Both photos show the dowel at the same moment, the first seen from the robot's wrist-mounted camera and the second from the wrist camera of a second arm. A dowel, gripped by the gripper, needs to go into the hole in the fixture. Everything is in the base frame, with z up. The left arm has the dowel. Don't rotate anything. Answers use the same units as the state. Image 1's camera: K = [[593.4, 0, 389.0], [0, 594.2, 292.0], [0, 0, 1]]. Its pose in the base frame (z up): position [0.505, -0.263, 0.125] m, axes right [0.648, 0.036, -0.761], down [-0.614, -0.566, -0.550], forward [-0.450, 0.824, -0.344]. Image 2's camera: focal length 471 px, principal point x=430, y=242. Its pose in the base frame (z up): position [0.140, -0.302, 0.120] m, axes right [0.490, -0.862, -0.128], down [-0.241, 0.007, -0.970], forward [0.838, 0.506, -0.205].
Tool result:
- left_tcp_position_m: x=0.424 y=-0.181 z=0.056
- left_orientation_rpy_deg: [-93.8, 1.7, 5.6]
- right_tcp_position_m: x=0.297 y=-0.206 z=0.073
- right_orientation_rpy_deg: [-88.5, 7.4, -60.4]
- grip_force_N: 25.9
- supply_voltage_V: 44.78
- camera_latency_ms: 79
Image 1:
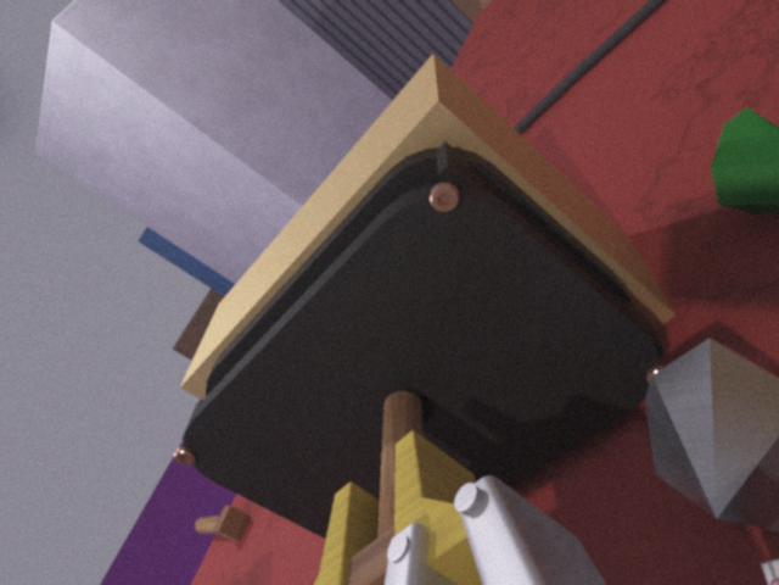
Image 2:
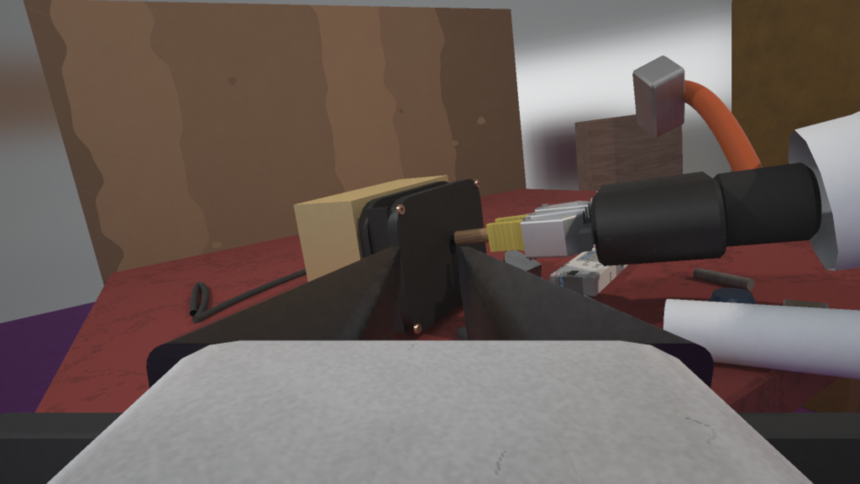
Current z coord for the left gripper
0.056 m
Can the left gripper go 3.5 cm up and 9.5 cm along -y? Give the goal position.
x=0.424 y=-0.276 z=0.091
